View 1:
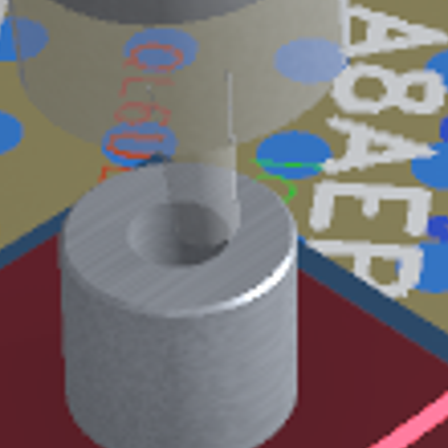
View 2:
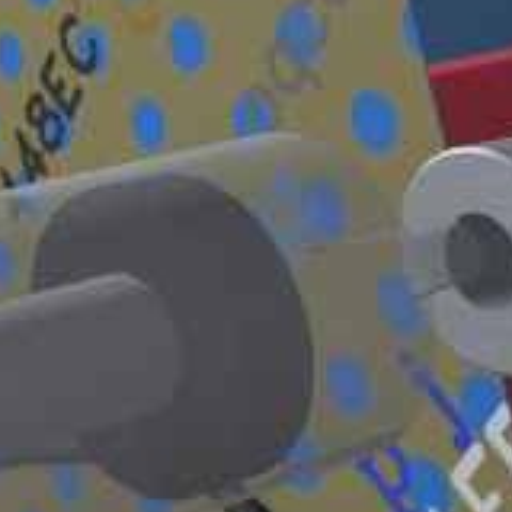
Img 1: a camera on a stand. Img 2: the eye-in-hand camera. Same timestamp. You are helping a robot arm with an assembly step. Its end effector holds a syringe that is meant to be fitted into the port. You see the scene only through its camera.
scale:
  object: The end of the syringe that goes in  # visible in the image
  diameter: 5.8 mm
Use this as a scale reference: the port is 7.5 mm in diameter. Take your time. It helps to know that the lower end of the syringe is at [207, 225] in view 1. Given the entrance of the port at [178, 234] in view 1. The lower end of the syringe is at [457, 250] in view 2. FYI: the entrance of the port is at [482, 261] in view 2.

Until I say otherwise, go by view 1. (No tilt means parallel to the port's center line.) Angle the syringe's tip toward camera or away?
toward
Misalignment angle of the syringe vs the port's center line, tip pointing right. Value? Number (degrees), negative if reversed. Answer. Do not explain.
5
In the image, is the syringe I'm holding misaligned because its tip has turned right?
Yes
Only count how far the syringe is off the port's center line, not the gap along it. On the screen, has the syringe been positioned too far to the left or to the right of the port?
It has been positioned too far to the right.
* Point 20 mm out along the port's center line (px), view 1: [173, 16]
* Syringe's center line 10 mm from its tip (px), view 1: [194, 121]
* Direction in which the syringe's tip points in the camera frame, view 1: [0.03, 0.77, 0.64]
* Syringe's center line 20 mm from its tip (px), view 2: [272, 302]
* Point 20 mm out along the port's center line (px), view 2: [279, 306]
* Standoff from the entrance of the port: 0 mm
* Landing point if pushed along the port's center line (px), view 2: [461, 249]
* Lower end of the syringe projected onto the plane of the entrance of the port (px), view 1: [207, 228]
